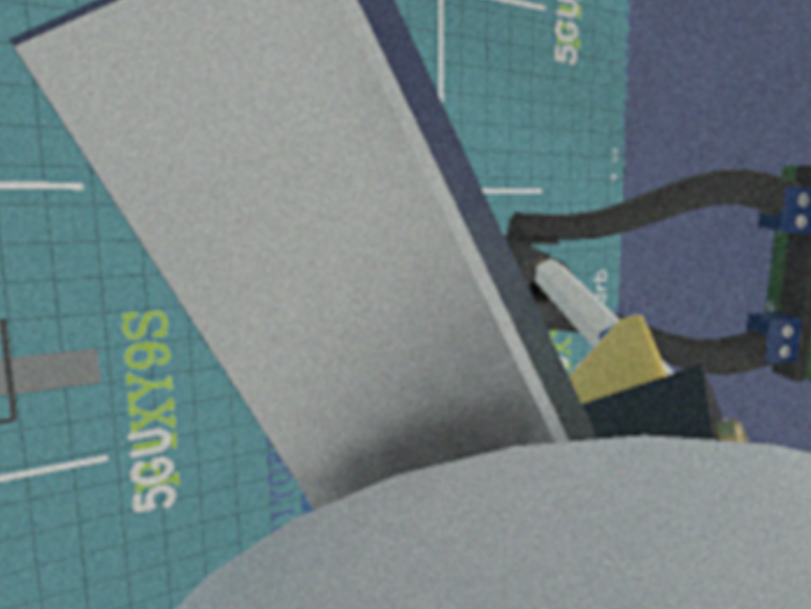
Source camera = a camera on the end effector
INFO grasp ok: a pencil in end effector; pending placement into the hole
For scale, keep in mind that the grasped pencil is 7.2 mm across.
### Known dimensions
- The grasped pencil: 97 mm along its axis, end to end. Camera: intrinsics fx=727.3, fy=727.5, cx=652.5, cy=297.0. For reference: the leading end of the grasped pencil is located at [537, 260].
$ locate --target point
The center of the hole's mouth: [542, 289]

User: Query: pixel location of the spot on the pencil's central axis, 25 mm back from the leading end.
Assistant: [564, 288]

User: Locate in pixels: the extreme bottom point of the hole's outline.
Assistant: [543, 303]

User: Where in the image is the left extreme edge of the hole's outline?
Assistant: [529, 290]

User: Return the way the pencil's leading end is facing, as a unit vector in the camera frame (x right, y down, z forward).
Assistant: [-0.38, -0.29, 0.88]

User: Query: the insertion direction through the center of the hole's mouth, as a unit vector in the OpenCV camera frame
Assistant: [-0.39, -0.19, 0.90]

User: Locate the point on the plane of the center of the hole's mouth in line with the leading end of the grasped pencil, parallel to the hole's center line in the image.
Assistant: [523, 252]

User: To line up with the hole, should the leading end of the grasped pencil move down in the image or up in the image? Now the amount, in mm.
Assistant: 10.7 mm down

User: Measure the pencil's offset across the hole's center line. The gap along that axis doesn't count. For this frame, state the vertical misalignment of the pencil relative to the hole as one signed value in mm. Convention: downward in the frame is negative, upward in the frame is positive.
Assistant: +10.7 mm

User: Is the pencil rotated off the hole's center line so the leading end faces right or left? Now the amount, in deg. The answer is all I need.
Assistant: 0 deg

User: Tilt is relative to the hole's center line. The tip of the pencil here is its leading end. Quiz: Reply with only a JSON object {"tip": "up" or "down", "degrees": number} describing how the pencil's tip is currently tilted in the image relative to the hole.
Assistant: {"tip": "up", "degrees": 6}

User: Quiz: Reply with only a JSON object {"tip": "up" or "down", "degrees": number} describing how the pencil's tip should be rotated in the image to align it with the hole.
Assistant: {"tip": "down", "degrees": 6}

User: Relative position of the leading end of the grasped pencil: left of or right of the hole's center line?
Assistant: left

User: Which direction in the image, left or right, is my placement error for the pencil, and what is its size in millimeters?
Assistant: Left, 5.0 mm
